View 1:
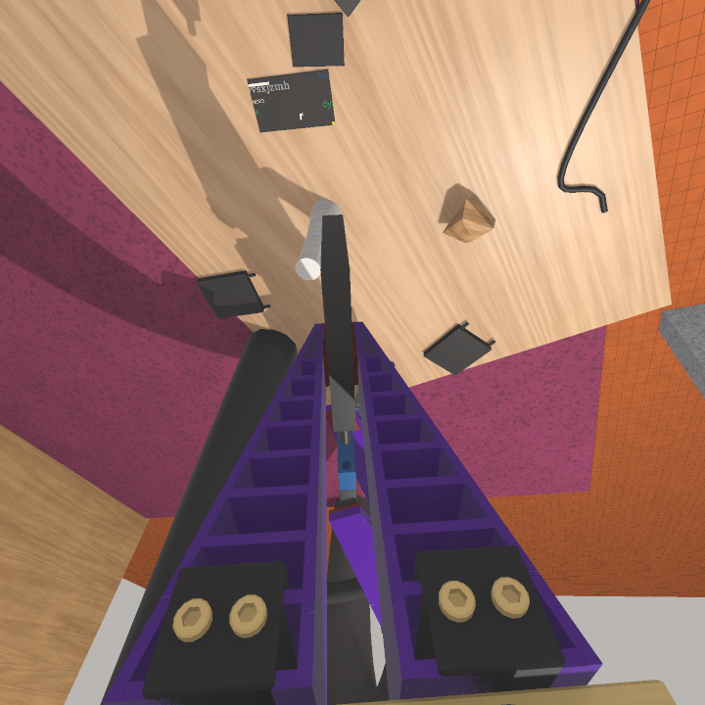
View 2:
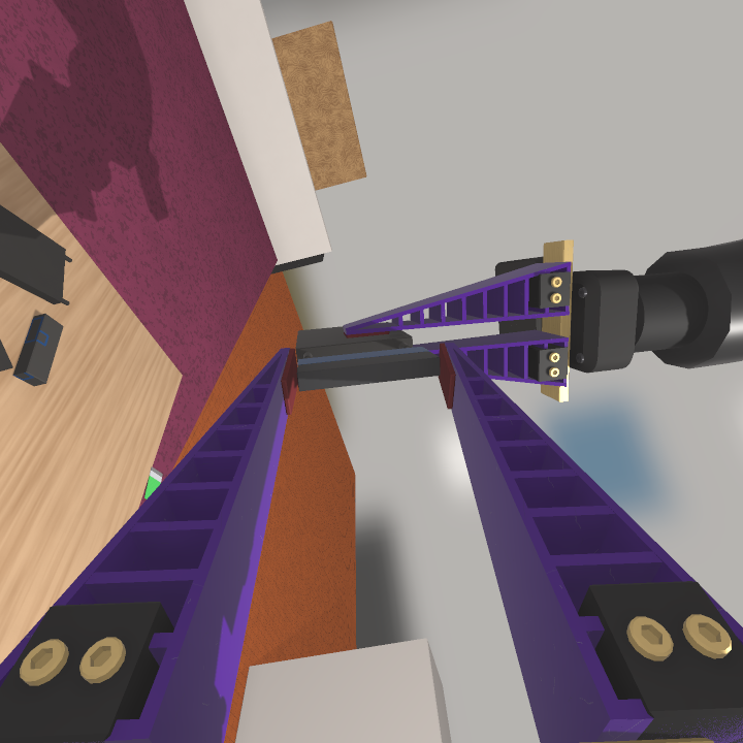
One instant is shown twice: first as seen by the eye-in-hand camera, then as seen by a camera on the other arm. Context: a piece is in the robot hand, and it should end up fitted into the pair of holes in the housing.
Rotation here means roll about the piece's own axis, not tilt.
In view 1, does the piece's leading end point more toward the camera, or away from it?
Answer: Away
